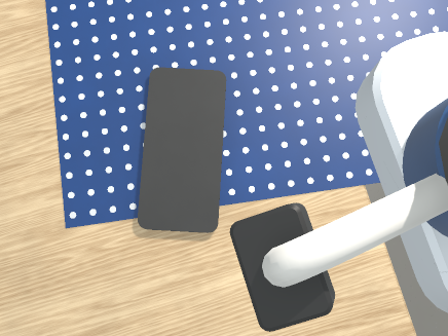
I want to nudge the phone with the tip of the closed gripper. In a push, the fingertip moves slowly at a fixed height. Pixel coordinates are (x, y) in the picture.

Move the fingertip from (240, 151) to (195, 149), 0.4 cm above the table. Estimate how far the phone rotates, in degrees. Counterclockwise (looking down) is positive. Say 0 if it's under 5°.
0
